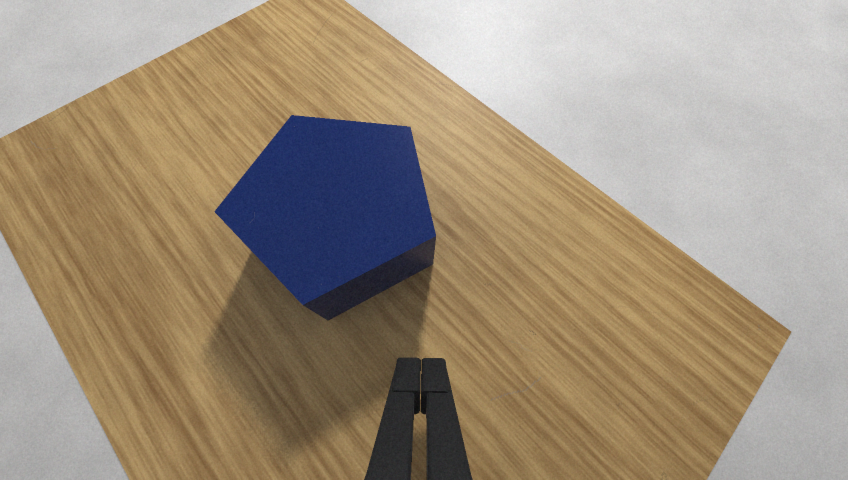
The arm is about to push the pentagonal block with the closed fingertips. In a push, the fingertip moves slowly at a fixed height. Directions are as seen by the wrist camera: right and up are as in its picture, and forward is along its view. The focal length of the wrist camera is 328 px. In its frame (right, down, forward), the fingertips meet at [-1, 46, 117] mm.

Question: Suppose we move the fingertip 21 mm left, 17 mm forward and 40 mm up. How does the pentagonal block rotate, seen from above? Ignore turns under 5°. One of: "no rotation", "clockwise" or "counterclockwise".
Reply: no rotation

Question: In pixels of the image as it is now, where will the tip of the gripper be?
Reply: [369, 254]
